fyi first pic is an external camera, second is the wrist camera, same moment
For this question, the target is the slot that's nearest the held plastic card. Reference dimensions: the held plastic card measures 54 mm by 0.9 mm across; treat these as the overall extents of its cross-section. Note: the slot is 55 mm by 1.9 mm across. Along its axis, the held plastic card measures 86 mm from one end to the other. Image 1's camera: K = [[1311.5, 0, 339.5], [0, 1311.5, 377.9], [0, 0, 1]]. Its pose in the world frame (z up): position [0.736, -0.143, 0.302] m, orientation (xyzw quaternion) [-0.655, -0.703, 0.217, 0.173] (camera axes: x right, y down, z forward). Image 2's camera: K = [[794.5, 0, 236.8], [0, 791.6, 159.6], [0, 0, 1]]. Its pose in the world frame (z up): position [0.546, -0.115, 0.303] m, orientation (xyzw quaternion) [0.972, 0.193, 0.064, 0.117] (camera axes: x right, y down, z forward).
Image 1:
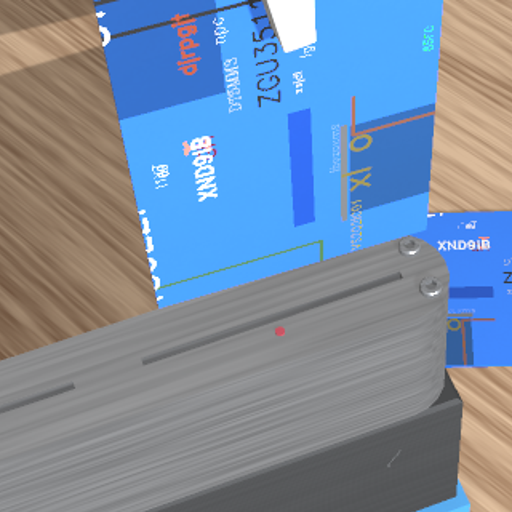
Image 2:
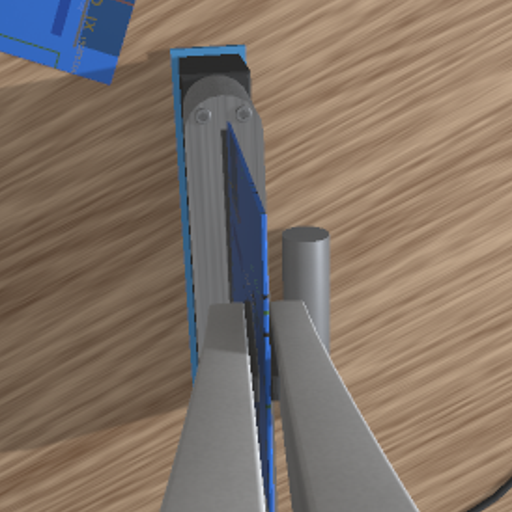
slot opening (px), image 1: x=273, y=317
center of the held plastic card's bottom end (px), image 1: x=294, y=267
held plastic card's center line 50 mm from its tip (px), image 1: x=282, y=73
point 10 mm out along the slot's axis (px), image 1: x=269, y=288
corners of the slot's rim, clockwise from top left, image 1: x=143, y=357, x=397, y=272, x=400, y=279, x=145, y=364
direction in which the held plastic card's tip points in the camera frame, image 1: [0.01, 0.55, 0.84]
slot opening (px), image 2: x=228, y=222
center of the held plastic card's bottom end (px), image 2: x=231, y=220
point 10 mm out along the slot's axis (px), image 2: x=231, y=233
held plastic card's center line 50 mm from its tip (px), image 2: x=248, y=289
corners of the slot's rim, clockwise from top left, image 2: x=220, y=131, x=227, y=130, x=236, y=307, x=229, y=308
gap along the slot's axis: 14.1 mm
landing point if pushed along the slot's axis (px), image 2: x=228, y=204
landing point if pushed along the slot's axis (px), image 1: x=299, y=309
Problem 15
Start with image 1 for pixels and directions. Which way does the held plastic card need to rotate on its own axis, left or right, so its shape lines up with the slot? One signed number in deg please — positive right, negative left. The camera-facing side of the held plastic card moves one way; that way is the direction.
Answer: 1
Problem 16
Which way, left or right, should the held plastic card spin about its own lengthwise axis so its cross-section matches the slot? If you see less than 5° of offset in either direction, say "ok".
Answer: ok
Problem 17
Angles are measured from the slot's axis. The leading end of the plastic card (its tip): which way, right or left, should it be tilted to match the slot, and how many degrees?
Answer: Right, 2°
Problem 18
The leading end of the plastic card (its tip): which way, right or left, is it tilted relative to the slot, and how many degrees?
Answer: Left, 2°
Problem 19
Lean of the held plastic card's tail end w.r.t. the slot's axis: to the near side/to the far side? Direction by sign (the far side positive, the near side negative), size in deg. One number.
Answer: 1
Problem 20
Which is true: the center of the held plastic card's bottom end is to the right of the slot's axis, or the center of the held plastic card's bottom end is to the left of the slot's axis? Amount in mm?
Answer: right, 5.3 mm
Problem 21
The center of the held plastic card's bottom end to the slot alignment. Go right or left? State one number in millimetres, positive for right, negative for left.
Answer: -5.3
